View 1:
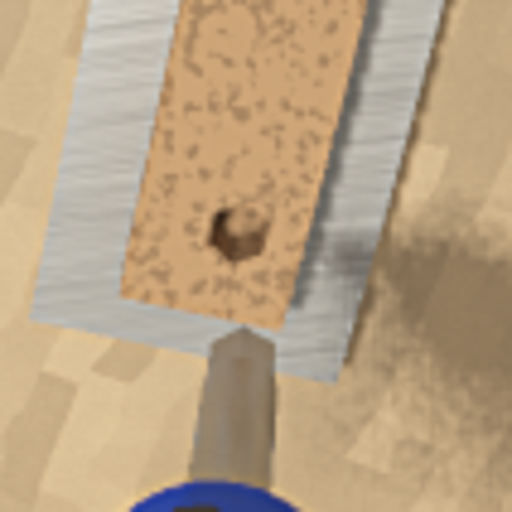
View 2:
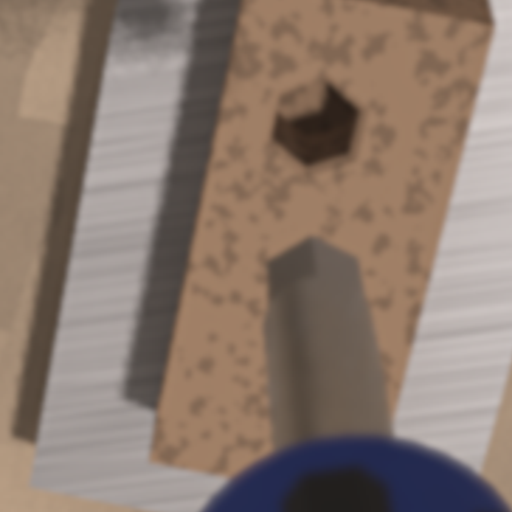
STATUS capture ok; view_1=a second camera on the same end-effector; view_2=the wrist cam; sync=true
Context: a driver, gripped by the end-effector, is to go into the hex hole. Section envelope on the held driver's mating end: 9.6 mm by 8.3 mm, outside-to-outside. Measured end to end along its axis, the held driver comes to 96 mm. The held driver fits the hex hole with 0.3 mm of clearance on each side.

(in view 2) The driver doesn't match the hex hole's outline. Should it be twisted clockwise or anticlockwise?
clockwise
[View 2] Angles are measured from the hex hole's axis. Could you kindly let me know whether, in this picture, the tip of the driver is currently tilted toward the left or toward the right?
The tip is tilted toward the left.
